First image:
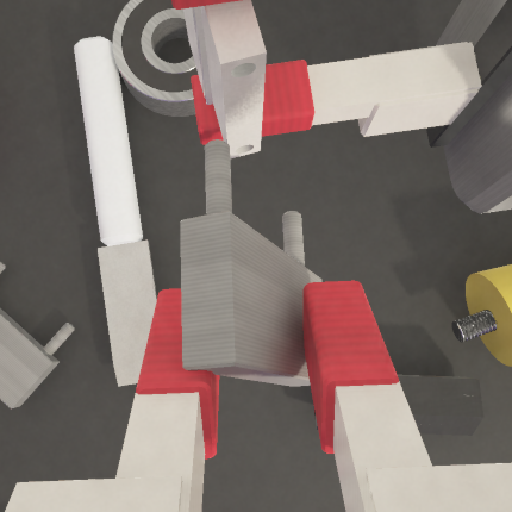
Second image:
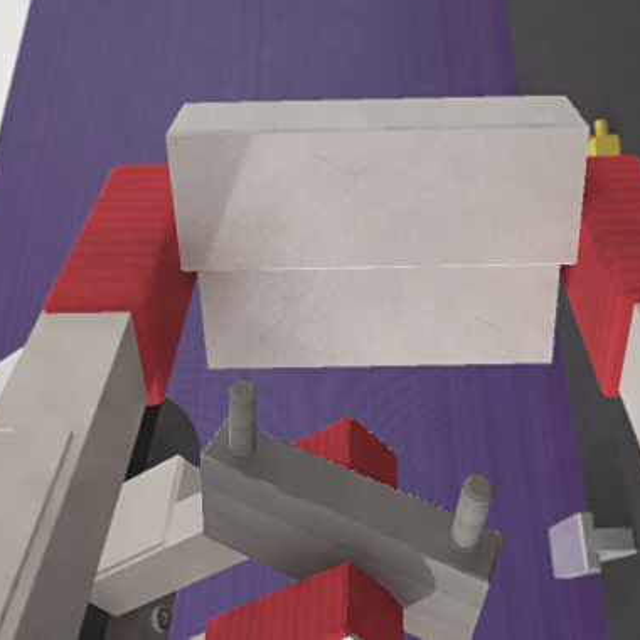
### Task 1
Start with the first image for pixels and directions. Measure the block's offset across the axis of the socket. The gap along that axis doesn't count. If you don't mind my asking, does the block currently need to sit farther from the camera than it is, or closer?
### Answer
farther

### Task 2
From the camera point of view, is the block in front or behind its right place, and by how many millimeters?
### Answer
In front, 3 mm

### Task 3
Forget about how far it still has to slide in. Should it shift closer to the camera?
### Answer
No

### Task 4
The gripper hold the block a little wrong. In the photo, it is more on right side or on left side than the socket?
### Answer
Left side

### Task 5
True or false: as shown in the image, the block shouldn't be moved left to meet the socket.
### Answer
True

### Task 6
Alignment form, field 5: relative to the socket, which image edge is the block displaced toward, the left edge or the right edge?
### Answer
Left edge

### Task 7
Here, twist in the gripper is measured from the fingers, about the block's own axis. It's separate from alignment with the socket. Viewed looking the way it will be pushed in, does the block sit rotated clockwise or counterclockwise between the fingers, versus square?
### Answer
counterclockwise

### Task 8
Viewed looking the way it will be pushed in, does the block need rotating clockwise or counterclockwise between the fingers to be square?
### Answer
clockwise

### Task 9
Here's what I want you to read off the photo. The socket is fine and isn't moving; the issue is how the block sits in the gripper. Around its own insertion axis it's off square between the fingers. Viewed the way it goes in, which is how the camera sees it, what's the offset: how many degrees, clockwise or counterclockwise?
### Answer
23 degrees counterclockwise

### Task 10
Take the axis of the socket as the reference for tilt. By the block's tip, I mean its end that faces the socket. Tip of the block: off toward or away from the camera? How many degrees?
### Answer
Away, 7°

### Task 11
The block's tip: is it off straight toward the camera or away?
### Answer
Away, by 7°.

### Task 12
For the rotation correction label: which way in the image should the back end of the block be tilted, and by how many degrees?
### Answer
Right, 12°

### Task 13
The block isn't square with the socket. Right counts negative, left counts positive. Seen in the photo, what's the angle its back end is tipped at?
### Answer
12°

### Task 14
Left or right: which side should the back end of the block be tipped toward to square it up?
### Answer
Right

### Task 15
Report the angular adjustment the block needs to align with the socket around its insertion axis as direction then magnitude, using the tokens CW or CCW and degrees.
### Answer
CW 23

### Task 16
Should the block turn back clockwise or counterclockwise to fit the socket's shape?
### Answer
clockwise
